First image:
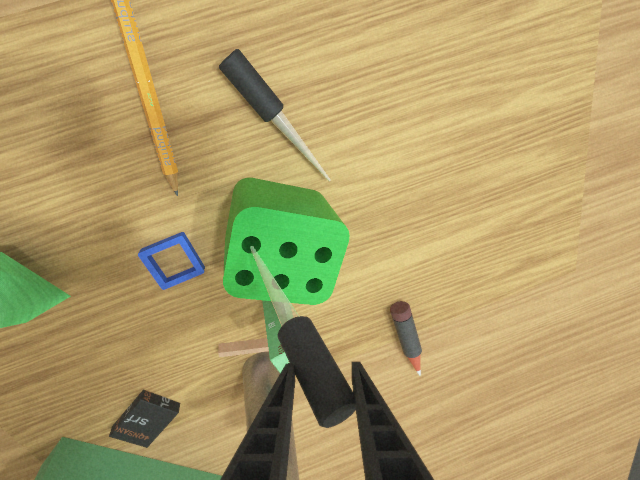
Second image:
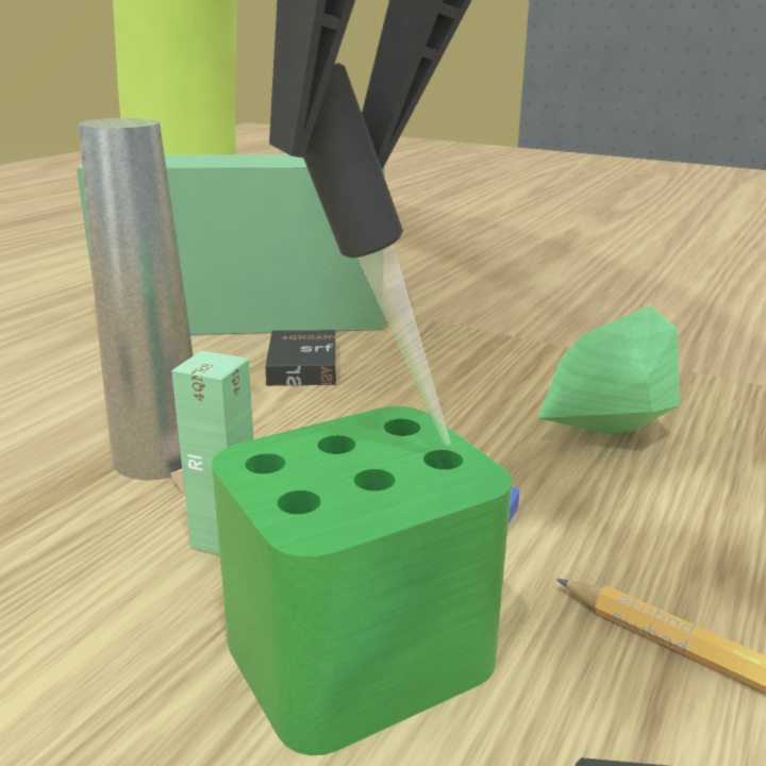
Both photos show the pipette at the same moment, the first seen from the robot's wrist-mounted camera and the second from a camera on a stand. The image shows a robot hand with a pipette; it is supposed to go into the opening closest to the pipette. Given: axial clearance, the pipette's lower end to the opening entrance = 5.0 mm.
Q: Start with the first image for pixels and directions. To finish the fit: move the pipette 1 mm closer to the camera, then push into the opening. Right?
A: No. That move goes the wrong way. Swing the pipette's tail end 14 degrees left and 15 degrees closer to the camera, pivoting on its tip. Move the pipette 1 mm farther from the camera. Then guide it straight in.

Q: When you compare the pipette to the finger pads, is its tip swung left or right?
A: left
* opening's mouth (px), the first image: [251, 244]
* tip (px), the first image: [251, 247]
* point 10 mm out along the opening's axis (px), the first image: [252, 253]
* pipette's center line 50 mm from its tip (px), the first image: [290, 321]
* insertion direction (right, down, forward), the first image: [-0.22, -0.41, 0.88]
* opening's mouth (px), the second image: [443, 459]
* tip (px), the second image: [447, 443]
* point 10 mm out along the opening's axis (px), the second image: [444, 424]
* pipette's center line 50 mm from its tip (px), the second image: [378, 258]
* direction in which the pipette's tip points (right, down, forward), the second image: [0.34, 0.85, 0.40]
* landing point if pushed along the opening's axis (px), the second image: [446, 461]
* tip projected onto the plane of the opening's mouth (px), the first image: [251, 243]

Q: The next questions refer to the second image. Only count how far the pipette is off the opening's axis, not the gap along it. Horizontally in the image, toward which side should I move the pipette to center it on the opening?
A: The left.

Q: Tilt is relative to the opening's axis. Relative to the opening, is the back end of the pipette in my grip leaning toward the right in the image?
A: No

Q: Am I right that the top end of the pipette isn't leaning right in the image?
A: Yes
